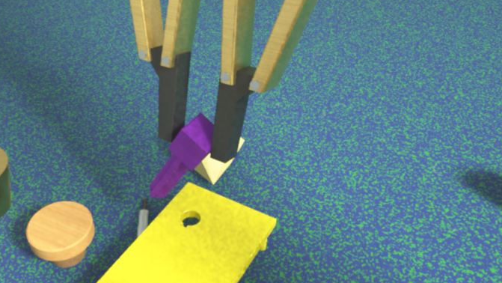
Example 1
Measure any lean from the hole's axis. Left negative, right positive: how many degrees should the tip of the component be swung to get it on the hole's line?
23°

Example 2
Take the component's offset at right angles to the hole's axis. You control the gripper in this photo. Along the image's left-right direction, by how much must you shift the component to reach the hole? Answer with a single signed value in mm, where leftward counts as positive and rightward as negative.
-18.5 mm

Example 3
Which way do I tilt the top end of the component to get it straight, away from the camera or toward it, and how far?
Away from the camera, 20 degrees

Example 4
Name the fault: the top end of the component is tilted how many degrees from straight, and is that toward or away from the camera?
20 degrees toward the camera

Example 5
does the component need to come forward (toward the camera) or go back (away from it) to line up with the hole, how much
forward, 4.1 mm
